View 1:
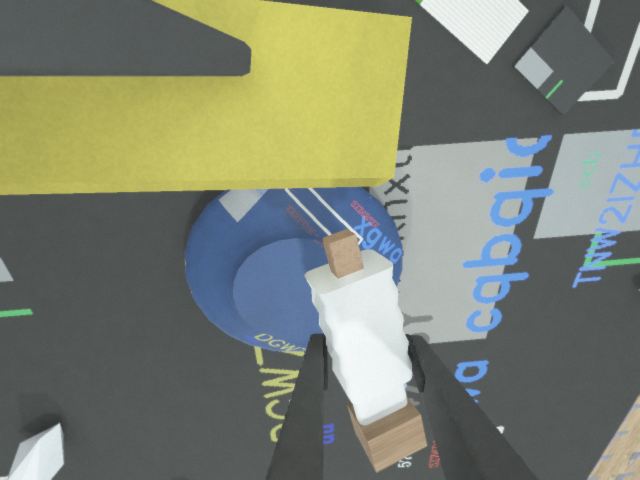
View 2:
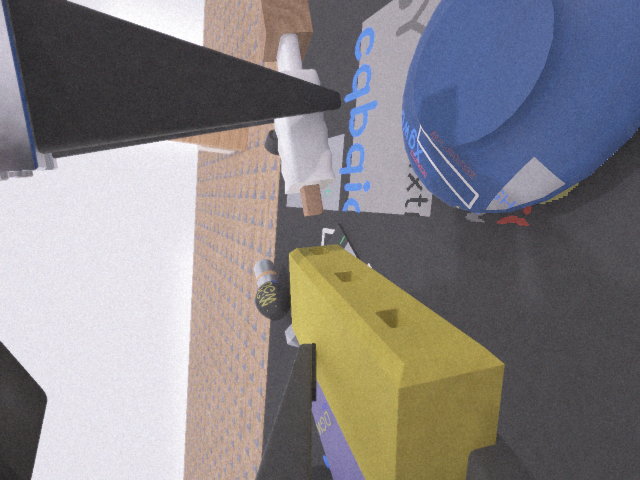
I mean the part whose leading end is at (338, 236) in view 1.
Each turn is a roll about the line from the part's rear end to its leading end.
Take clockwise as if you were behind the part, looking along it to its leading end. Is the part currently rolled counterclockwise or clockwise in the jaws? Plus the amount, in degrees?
Clockwise, 19°

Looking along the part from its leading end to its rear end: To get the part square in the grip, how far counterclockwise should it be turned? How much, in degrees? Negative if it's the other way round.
-19

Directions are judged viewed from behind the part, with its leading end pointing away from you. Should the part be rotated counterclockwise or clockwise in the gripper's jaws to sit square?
Counterclockwise

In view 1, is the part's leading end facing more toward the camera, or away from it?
Toward
